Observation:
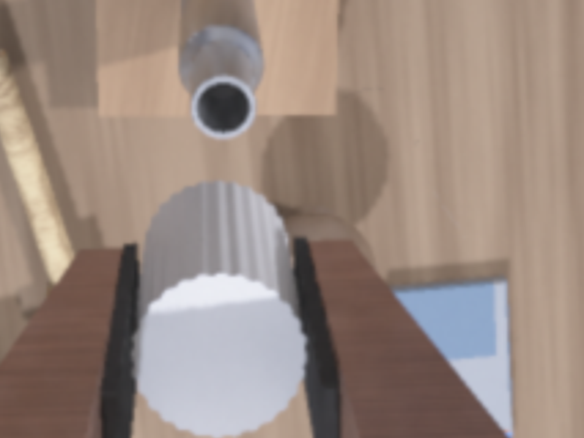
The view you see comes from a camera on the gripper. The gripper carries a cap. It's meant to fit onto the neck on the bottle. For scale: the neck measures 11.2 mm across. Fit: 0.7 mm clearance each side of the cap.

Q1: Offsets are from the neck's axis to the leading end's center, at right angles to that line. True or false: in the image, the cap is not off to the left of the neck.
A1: False
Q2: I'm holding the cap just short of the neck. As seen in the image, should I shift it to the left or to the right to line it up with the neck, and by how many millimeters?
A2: To the right, 2.0 mm
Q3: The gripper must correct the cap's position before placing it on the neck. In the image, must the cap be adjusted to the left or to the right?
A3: To the right
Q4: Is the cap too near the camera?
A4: No
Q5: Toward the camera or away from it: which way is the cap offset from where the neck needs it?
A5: Away
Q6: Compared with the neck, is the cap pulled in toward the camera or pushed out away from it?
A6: Pushed out
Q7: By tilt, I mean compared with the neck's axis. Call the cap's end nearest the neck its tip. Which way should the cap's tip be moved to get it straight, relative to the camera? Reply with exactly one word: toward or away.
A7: toward
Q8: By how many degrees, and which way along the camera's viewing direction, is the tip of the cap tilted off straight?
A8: 3° away from the camera
